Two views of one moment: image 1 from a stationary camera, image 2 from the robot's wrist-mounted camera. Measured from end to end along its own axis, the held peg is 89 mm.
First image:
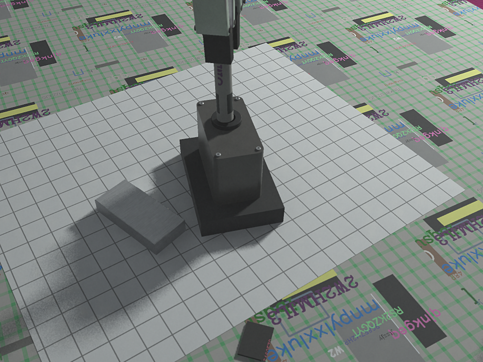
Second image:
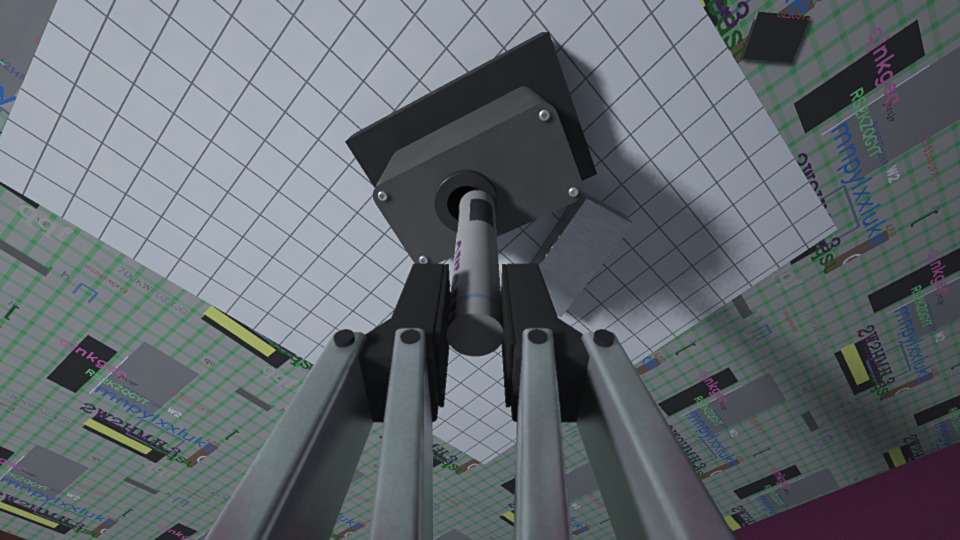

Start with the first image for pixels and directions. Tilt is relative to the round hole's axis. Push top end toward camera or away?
toward
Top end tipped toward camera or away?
away
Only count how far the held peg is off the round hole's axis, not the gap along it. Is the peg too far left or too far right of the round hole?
left
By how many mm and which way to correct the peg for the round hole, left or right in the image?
1.3 mm right
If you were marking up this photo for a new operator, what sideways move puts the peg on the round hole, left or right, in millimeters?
Right, 1.3 mm
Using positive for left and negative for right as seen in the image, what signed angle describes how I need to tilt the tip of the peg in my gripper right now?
2°
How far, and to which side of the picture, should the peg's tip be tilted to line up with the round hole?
2° to the left
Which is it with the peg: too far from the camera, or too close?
Too close to the camera, 4.8 mm.
